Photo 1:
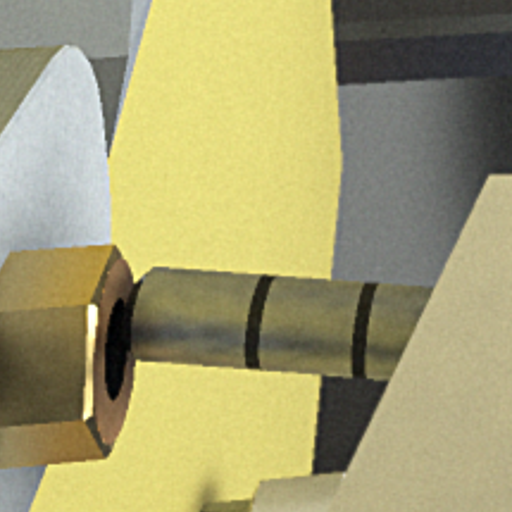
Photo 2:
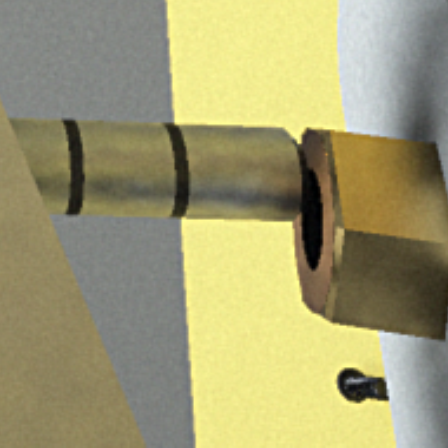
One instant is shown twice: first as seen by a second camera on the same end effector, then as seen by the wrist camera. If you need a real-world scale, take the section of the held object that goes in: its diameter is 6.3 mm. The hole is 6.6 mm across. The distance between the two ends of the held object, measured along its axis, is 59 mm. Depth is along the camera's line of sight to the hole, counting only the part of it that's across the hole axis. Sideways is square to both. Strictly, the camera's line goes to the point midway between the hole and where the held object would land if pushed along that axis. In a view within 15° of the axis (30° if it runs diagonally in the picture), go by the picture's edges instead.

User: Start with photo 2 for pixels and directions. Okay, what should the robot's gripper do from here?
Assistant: Swing the held object's rear end 6° toward the top of the picture and 8° to the far side, pivoting on its leading end. Shift the held object 3 mm toward the bottom of the picture and 2 mm to the near side. Then push it straight in.
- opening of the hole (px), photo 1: (116, 348)
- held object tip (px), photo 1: (134, 312)
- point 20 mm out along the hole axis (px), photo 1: (404, 325)
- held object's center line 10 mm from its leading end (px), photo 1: (271, 322)
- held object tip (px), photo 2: (298, 174)
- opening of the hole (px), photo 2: (312, 218)
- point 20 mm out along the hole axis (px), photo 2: (29, 177)
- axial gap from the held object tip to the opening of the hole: 1 mm
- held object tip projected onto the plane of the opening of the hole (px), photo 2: (305, 175)
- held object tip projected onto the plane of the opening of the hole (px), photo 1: (126, 312)
